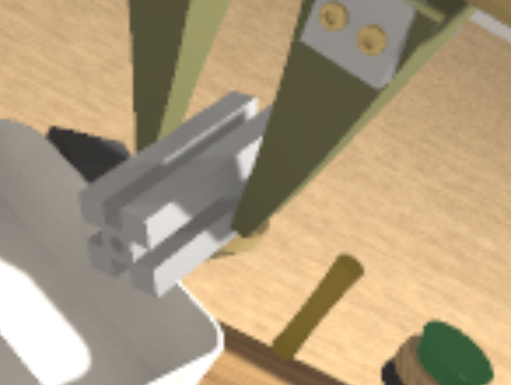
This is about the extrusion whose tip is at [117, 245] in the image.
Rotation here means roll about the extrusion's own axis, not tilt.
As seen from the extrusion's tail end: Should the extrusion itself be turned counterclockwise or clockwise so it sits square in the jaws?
counterclockwise

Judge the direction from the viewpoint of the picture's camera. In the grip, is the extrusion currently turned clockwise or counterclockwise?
counterclockwise
